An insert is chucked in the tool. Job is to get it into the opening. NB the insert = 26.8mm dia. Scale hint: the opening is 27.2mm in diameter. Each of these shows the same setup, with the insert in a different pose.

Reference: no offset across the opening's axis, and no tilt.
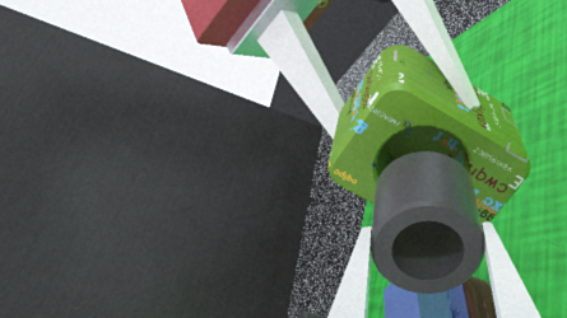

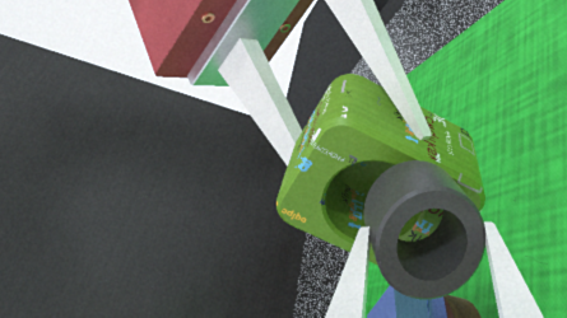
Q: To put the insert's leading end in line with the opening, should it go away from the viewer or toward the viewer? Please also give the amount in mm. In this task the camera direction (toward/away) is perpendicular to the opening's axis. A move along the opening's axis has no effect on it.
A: Away, 2.4 mm

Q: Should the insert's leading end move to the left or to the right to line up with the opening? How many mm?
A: Left, 10.9 mm

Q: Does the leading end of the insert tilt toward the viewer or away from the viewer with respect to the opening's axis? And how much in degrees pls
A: Away, 17°
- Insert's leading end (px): x=413, y=209
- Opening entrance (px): x=373, y=205
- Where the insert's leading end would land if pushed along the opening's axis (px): x=412, y=198
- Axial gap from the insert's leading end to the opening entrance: 4.7 mm

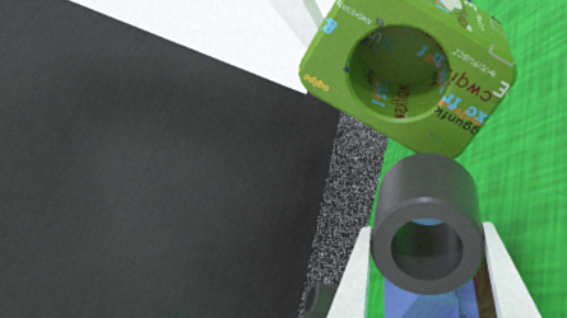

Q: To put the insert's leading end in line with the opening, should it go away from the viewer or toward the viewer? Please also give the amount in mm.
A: Toward, 31.8 mm

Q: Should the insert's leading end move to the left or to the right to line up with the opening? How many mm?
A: Left, 9.8 mm

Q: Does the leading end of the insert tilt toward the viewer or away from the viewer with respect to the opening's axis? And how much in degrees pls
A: Away, 3°
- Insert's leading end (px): x=428, y=197
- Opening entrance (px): x=399, y=74
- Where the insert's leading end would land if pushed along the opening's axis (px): x=428, y=179
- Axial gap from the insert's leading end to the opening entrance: 8.0 mm

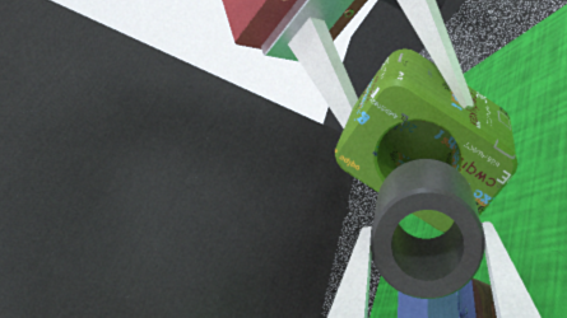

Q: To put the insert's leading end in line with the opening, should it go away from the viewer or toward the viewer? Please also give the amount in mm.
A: Away, 3.3 mm

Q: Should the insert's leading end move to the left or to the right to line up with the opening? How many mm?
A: Left, 3.7 mm

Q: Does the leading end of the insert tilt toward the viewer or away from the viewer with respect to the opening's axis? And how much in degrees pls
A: Away, 13°
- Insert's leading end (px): x=425, y=207
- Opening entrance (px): x=418, y=160
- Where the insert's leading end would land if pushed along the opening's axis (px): x=431, y=152
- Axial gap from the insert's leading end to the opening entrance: 28.1 mm

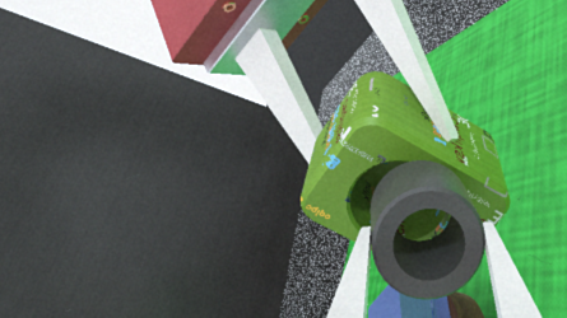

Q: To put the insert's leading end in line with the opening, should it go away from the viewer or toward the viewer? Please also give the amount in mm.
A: Away, 1.9 mm

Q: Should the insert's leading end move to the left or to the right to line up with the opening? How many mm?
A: Left, 5.8 mm

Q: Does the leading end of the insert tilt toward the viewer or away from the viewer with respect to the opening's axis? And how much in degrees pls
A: Away, 18°
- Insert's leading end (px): x=420, y=209
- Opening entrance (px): x=398, y=204
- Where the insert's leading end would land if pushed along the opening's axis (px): x=419, y=199
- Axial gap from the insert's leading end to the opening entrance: 4.3 mm

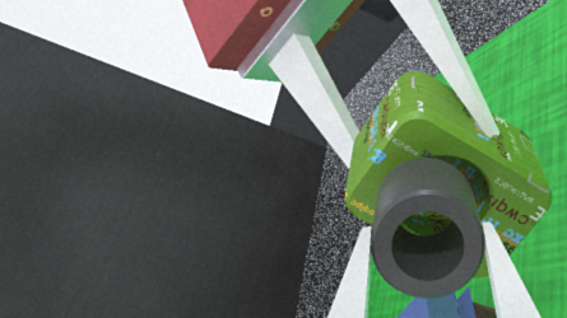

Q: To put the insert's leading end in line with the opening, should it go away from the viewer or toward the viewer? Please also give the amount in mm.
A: Away, 3.0 mm

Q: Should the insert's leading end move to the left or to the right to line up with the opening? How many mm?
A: Right, 4.9 mm

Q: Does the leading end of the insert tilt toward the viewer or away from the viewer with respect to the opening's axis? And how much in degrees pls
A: Away, 11°
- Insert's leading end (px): x=424, y=205
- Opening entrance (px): x=442, y=200
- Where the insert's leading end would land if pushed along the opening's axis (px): x=424, y=192
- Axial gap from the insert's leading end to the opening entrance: 5.8 mm

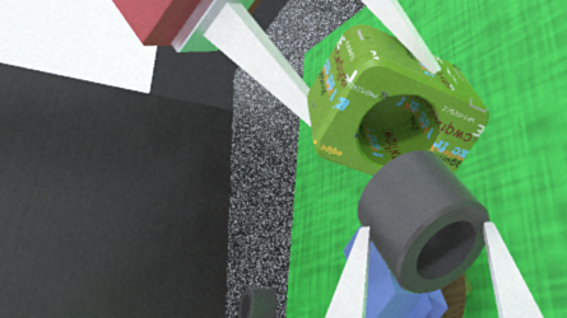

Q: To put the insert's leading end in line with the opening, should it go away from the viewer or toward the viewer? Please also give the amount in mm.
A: Away, 6.4 mm

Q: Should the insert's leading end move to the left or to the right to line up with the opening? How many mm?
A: Right, 5.4 mm

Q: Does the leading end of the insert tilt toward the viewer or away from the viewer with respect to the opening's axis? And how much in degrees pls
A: Toward, 9°
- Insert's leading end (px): x=403, y=193
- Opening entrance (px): x=400, y=132
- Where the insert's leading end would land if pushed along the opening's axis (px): x=378, y=123
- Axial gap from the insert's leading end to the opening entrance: 33.0 mm

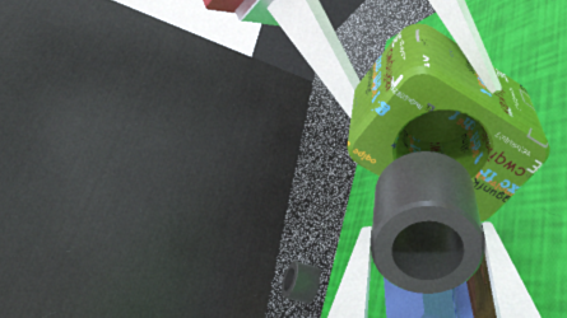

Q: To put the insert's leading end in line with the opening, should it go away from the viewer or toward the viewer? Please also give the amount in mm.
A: Toward, 3.5 mm

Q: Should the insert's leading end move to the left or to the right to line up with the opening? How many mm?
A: Right, 6.2 mm

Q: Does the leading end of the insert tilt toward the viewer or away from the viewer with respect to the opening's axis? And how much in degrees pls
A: Away, 5°
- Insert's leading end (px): x=424, y=194
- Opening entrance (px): x=443, y=151
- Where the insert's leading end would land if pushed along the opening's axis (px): x=422, y=163
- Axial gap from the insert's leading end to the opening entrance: 12.8 mm
